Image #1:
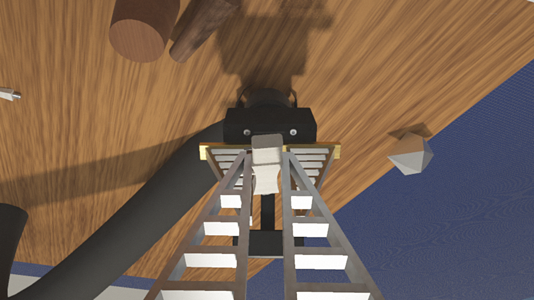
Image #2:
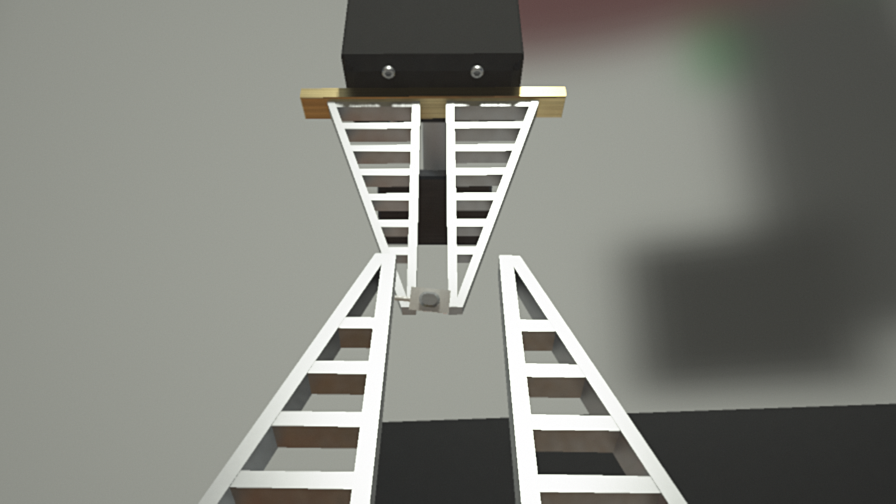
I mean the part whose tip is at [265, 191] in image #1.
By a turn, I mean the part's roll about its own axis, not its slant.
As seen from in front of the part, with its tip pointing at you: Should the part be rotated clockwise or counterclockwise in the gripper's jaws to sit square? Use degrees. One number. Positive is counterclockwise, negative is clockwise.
6
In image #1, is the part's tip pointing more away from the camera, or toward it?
away
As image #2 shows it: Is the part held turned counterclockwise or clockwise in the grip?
clockwise
